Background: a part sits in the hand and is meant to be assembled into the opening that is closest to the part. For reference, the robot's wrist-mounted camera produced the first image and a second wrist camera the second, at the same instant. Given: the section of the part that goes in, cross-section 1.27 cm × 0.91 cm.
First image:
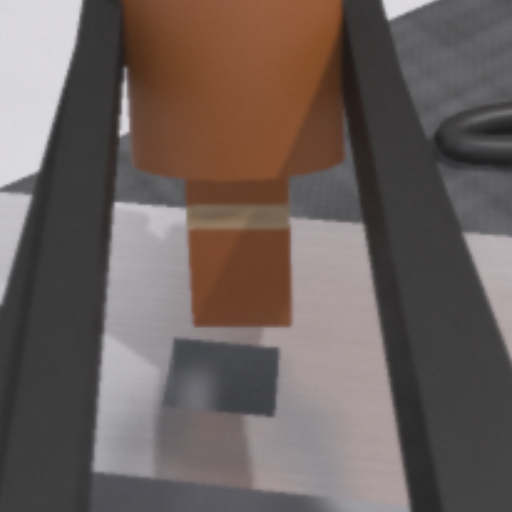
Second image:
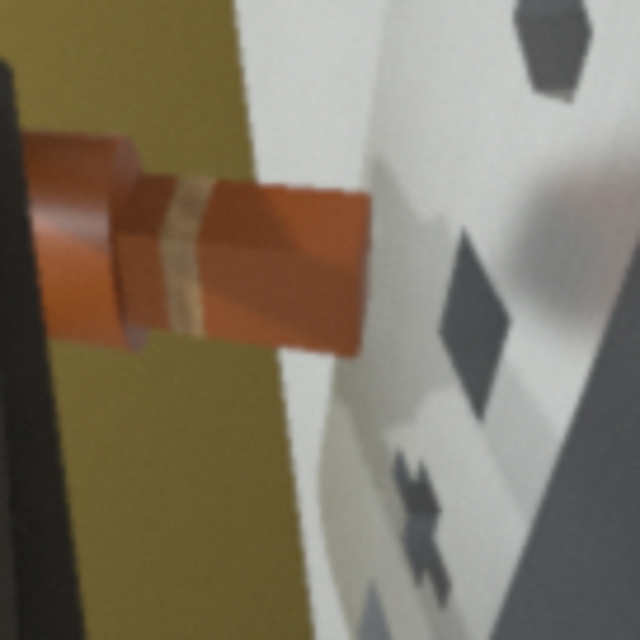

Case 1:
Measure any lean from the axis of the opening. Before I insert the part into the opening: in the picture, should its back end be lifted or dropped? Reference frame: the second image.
Dropped
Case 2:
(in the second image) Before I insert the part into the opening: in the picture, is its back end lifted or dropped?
Lifted
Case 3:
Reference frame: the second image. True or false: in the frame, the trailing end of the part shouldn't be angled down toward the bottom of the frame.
False
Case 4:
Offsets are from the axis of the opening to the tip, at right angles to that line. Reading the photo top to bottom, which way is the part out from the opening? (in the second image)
Toward the top
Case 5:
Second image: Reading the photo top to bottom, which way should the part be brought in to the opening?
Toward the bottom
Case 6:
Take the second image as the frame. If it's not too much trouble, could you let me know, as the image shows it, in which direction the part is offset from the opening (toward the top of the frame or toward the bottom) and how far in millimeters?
Toward the top of the frame, 5.1 mm
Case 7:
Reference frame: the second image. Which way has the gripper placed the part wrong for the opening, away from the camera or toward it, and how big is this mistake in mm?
Away from the camera, 1.4 mm.
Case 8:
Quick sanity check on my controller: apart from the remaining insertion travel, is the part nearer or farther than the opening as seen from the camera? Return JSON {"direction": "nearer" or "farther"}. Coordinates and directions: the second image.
{"direction": "farther"}
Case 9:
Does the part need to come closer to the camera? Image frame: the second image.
Yes.
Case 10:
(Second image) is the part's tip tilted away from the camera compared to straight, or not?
no
